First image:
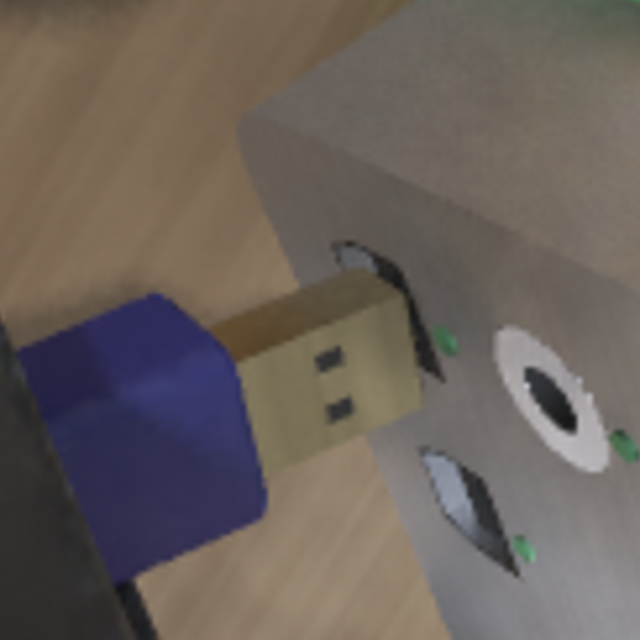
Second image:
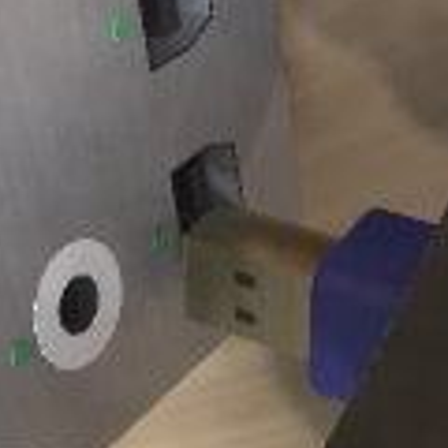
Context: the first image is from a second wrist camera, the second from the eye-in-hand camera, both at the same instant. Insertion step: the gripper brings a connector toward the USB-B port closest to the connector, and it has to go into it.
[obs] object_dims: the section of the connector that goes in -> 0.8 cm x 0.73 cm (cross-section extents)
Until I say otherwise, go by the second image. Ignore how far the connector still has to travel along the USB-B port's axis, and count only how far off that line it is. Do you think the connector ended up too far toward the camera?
Yes
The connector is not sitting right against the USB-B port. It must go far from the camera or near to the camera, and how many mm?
Far from the camera, by 2.8 mm.
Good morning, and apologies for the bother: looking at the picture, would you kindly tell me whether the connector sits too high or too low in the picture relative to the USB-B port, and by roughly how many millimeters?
Too low, by 4.3 mm
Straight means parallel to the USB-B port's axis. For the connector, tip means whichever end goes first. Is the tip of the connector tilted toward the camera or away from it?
toward
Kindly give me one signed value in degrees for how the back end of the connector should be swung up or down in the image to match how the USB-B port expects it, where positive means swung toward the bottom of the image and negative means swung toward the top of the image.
-5.9°
